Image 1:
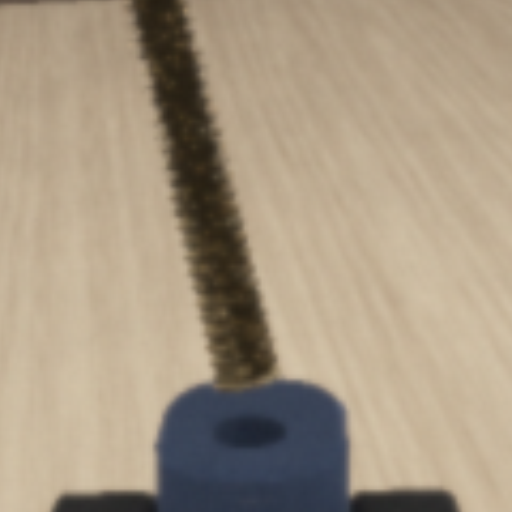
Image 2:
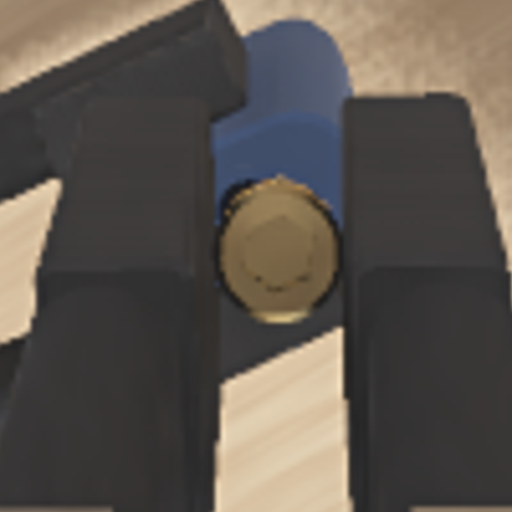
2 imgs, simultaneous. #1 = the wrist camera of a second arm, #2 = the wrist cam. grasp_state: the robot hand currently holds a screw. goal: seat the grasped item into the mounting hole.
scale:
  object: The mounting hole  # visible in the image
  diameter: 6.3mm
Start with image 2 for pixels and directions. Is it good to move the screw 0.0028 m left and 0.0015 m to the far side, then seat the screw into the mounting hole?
No. Tilt the screw's tail end 14 deg to the far side, pivoting on its tip. Then make that move, and guide it straight in.
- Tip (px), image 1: (248, 381)
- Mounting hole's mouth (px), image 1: (248, 431)
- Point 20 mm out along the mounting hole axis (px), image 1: (244, 197)
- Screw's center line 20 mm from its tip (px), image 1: (193, 151)
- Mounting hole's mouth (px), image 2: (248, 211)
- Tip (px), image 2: (276, 207)
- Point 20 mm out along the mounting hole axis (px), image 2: (243, 284)
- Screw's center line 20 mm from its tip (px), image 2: (277, 224)
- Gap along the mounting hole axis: 0.0032 m
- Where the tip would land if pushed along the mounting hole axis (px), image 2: (277, 197)
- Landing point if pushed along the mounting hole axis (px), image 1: (249, 415)
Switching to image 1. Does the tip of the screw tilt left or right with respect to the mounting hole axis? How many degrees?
12 deg right
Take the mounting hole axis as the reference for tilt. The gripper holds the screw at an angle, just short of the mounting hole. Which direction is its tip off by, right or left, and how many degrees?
Right, 12 degrees
